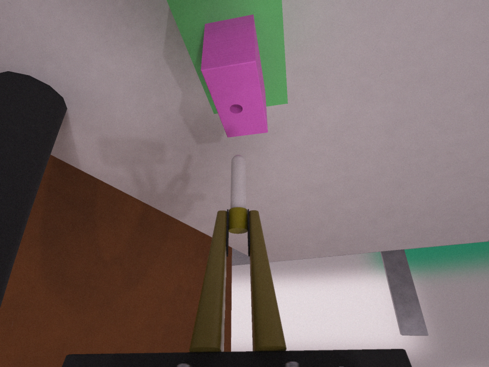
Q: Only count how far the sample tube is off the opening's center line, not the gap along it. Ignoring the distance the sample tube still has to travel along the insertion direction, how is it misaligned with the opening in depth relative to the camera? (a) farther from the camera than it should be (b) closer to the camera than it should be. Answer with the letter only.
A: b

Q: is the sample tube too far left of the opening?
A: no
